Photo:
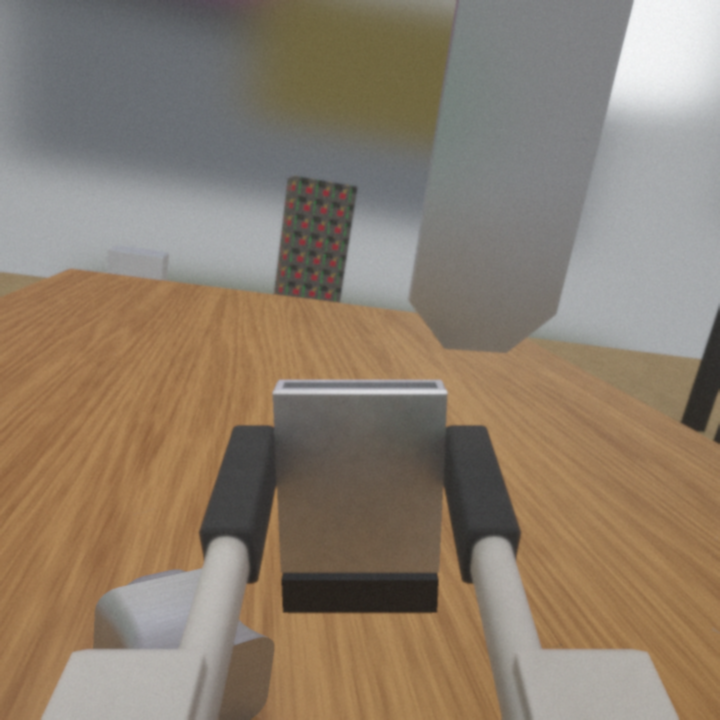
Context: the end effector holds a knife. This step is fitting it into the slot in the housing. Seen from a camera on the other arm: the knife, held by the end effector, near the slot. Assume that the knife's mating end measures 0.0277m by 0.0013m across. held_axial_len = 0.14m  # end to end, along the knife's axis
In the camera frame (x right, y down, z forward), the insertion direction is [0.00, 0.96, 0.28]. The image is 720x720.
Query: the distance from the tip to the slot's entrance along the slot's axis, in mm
9.3

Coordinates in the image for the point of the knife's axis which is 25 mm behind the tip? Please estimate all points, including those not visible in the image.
(504, 208)

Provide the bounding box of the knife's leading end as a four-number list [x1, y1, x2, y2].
[443, 347, 506, 353]

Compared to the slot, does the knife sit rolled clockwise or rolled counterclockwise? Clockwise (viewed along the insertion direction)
Counterclockwise

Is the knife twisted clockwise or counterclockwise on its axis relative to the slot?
Counterclockwise

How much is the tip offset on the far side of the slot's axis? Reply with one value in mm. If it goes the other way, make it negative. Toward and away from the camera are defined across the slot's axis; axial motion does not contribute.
-6.0

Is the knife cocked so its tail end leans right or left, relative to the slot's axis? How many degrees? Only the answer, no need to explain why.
7.7° right

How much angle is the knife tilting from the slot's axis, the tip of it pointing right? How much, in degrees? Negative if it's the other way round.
-7.7

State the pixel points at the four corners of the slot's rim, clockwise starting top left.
(284, 381), (435, 381), (438, 388), (281, 388)

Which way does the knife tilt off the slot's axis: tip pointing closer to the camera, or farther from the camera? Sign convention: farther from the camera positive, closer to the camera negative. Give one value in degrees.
1.6

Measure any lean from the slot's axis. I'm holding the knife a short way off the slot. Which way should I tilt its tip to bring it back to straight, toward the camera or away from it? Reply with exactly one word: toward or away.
toward

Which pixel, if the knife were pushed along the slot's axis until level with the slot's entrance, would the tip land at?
(472, 399)

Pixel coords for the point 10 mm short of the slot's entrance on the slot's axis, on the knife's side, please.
(359, 336)

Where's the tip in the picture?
(475, 350)

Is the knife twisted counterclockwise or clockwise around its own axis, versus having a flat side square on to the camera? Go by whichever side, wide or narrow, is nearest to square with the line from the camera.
Counterclockwise

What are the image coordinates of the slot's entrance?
(359, 385)

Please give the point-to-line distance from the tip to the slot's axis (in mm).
22.2
